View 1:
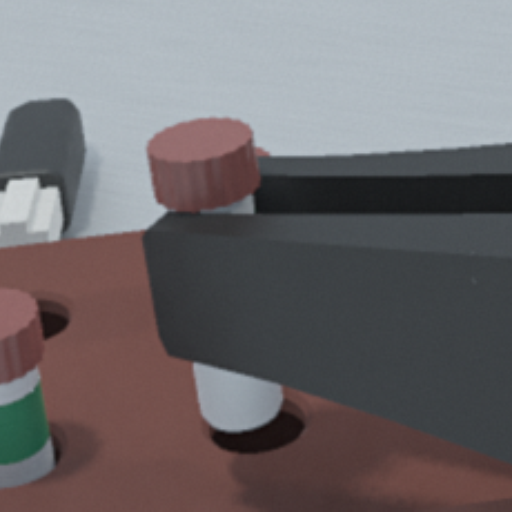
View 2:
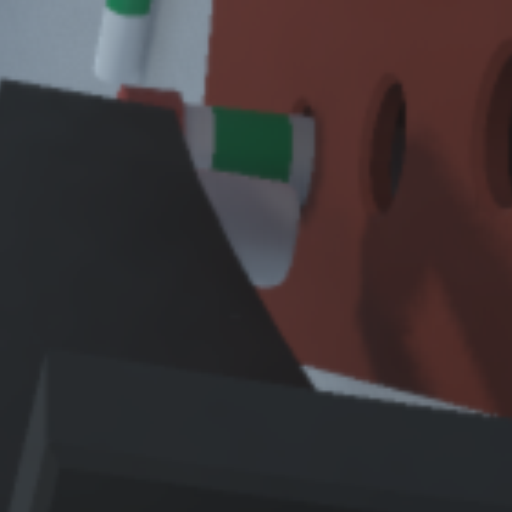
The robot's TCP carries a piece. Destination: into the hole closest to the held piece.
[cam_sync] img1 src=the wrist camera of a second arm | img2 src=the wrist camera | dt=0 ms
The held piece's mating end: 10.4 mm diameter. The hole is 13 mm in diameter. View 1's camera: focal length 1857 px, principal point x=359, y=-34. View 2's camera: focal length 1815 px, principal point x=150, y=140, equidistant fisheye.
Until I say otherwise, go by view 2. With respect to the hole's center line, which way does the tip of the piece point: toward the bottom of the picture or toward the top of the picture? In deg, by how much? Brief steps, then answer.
Tip at x=285, y=236
10 mm back along its center line: x=186, y=219
If it were straight, that would be at x=185, y=227
The difference has a component of 7.1 px toward the top of the picture
At about 10.36 px/mm, that's 7.1 / 10.36 = 0.7 mm
Its back end leans asin(0.7 / 10) = 4° that way, so its tip points toward the bottom of the picture
Answer: Down, 4 degrees
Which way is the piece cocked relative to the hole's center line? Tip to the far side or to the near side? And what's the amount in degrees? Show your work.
If it were straight, the piece would be seen about 75° from end-on
It's seen about 77° from end-on
Its back end leans 77 - 75 = 2° to the far side, so its tip points to the near side
Answer: Near side, 2 degrees
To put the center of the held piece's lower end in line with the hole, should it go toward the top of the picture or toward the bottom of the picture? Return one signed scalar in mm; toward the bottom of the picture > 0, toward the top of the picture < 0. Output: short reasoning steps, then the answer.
Tip at x=285, y=236, hole at x=381, y=147
Gap along the axis ≈ 8.5 mm
Pushed straight in, it lands at x=368, y=244
Its miss has a component of 98.2 px toward the bottom of the picture
Scale that way ≈ 10.16 px/mm
Offset = 98.2 / 10.16 = 9.7 mm
Answer: -9.7
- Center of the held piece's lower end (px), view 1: x=242, y=409
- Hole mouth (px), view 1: x=256, y=419
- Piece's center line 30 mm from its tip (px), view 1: x=208, y=194
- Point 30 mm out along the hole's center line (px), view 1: x=232, y=222
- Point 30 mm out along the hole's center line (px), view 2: x=80, y=114
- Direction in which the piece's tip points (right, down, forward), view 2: [0.98, 0.17, 0.14]
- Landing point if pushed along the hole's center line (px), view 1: x=249, y=465
